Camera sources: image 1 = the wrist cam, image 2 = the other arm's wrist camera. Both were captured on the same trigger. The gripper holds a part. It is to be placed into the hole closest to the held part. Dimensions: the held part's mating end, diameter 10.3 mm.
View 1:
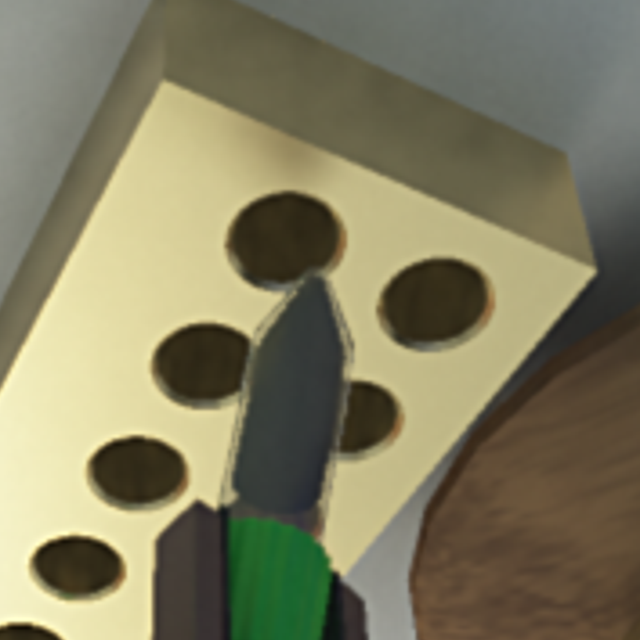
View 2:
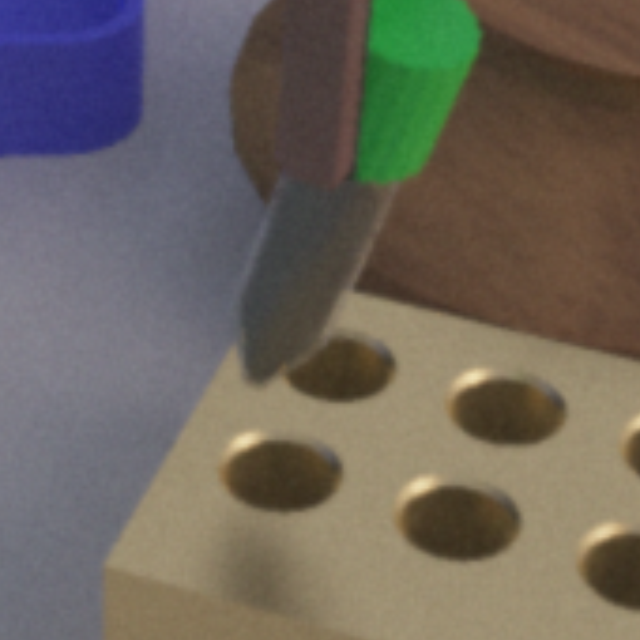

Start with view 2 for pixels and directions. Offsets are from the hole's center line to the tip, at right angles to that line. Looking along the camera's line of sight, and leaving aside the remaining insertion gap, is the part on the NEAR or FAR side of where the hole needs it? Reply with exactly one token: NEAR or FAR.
FAR
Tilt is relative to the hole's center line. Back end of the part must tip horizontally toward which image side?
Left
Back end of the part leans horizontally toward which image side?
Right
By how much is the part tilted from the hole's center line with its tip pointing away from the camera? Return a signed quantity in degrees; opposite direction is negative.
8.1
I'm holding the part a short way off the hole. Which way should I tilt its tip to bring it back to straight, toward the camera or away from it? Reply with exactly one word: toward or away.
toward
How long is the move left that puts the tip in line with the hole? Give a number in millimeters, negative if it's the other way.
-3.3
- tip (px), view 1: (316, 276)
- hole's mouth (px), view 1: (285, 243)
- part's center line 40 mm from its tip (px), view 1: (252, 610)
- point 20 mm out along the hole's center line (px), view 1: (292, 363)
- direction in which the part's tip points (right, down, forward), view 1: [0.20, -0.87, 0.46]
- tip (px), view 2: (254, 380)
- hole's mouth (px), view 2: (280, 470)
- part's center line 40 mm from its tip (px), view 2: (380, 83)
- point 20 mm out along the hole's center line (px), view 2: (292, 314)
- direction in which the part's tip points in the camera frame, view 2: [-0.23, 0.58, 0.78]
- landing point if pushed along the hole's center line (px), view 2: (249, 454)
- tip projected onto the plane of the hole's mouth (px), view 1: (312, 220)
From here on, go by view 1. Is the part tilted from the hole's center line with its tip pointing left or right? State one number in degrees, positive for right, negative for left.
11.3
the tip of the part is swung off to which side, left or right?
right
